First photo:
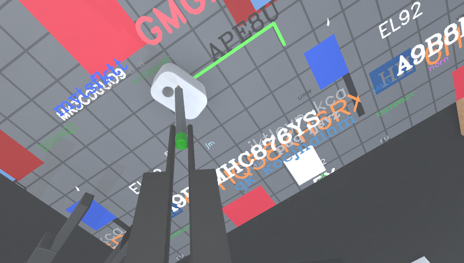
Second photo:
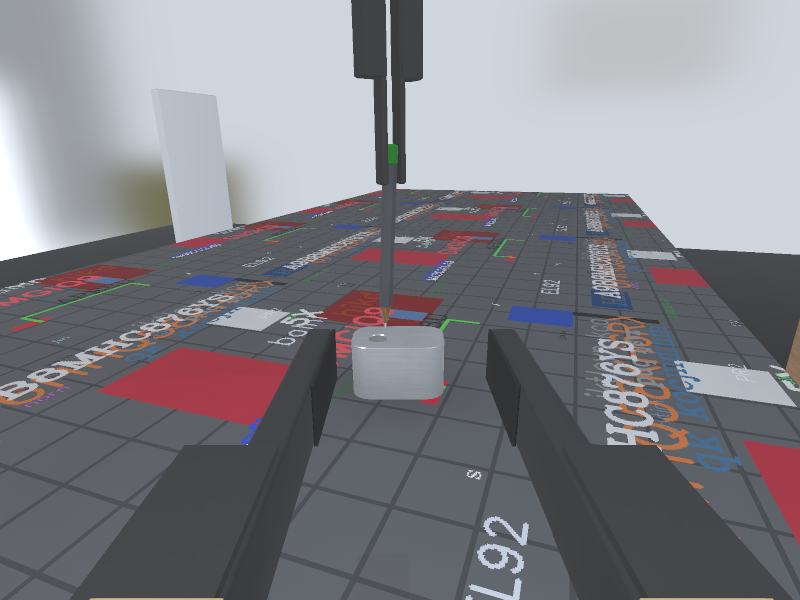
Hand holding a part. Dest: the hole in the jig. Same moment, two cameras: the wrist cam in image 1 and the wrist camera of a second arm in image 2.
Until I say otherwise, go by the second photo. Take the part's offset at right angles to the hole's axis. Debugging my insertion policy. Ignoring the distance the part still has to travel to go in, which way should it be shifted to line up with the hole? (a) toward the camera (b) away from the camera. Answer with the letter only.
a
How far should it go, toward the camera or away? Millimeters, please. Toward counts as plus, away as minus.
+13 mm
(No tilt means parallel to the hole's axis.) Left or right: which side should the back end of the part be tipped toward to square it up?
Left
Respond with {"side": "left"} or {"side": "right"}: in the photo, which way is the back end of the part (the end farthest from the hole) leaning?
{"side": "right"}
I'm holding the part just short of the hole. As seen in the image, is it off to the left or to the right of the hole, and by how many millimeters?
To the right, 5 mm
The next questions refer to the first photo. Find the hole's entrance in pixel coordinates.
[168, 92]
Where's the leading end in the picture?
[178, 84]
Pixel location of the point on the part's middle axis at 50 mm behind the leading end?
[179, 105]
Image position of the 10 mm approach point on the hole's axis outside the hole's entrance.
[167, 95]
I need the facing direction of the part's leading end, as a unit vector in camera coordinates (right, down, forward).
[-0.19, -0.50, 0.85]
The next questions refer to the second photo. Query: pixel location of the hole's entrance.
[378, 338]
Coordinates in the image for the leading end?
[385, 327]
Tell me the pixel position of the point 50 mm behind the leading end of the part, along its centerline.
[387, 253]
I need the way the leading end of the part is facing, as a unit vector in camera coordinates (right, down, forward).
[-0.04, 0.95, 0.32]
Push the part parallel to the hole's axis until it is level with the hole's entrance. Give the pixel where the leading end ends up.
[385, 330]
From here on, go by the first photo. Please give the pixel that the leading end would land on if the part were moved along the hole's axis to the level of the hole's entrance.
[178, 84]
